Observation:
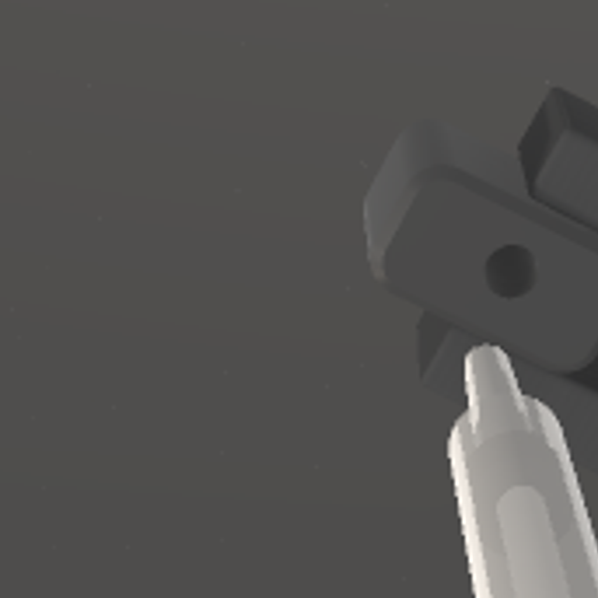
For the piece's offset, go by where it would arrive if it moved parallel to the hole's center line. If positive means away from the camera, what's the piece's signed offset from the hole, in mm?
+2.1 mm
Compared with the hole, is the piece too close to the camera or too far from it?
Too far
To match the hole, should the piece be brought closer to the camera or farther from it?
Closer
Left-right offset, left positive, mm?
4.8 mm
